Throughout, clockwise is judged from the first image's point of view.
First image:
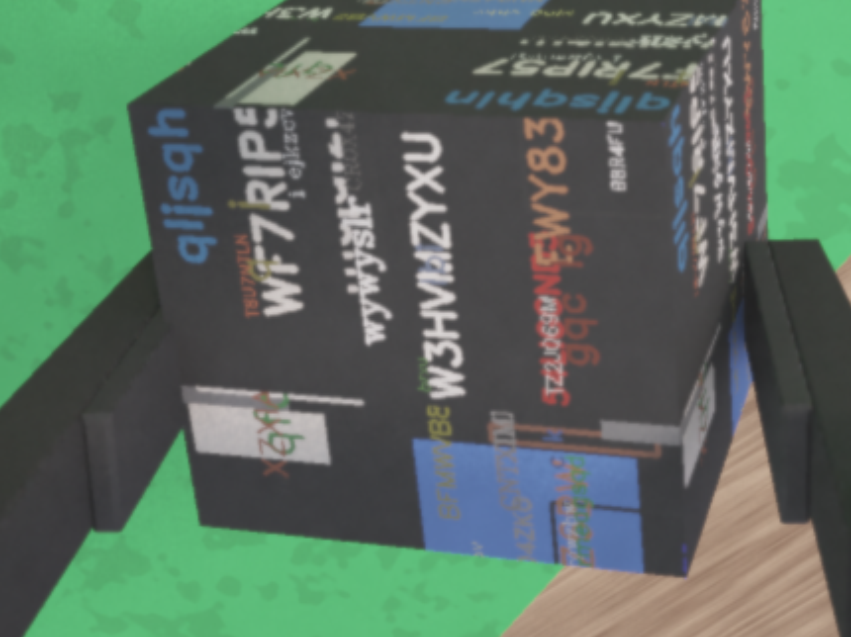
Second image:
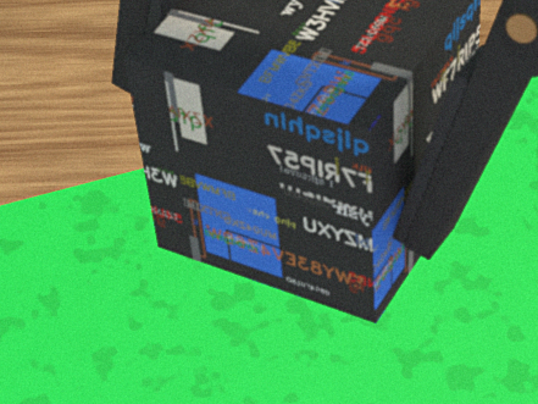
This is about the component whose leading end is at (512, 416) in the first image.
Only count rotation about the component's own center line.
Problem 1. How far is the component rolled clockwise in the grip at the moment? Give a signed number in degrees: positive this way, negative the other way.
14
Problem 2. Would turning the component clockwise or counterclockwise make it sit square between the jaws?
Counterclockwise
